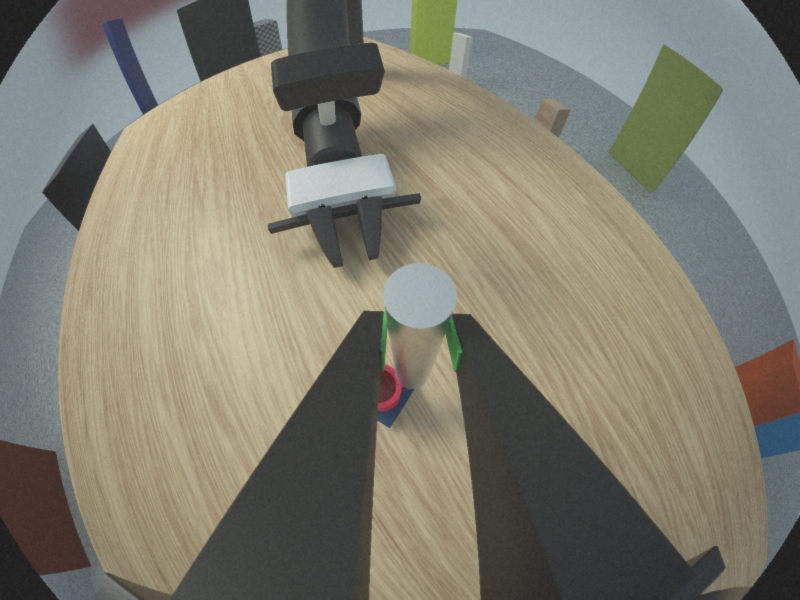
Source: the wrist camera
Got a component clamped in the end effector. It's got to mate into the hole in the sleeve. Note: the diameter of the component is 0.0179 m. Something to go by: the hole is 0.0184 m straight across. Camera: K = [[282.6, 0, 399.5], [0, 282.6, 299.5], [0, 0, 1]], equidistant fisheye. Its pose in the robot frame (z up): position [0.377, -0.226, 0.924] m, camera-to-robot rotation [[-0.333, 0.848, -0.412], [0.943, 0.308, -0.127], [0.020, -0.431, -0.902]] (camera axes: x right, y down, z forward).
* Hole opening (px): (378, 385)
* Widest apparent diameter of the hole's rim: 35 px
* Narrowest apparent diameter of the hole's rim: 34 px
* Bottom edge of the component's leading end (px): (412, 389)
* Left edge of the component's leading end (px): (395, 372)
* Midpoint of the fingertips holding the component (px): (416, 320)
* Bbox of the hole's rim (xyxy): [361, 368, 396, 402]
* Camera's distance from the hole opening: 15.0 cm
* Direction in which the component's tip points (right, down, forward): [0.02, 0.46, 0.89]
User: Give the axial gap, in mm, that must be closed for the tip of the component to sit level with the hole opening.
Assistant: Hard to tell from nearly end-on: roughly 0 to 11 mm. A look from the side would help.
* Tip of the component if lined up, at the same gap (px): (378, 385)
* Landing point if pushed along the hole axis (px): (412, 372)
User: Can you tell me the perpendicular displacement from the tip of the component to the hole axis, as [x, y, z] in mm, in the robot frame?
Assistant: [12.4, -14.3, 0.0]
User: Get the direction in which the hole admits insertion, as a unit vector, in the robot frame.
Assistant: [0.00, 0.00, -1.00]
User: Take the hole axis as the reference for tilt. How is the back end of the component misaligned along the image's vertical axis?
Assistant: Tilted up
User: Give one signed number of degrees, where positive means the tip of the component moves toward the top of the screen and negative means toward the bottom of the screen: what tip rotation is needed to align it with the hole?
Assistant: 2
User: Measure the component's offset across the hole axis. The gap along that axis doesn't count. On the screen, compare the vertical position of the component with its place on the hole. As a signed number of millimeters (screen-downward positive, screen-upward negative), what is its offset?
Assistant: -6.9 mm
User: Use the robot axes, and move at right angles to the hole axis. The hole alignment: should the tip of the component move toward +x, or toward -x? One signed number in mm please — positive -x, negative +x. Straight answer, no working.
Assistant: -12.4
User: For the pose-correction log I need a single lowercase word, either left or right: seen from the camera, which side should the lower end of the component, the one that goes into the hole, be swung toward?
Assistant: left
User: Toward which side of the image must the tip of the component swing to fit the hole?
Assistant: Left
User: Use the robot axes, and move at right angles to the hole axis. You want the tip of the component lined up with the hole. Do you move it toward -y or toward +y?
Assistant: -y
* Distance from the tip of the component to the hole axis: 18.9 mm
